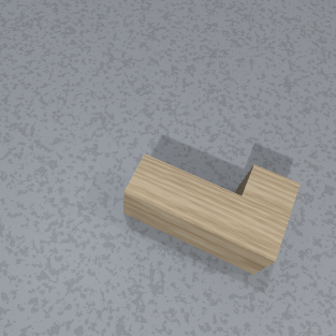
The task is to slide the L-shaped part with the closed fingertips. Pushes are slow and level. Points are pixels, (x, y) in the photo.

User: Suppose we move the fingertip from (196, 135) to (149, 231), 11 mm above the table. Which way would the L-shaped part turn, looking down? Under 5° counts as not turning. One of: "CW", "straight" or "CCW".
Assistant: CCW
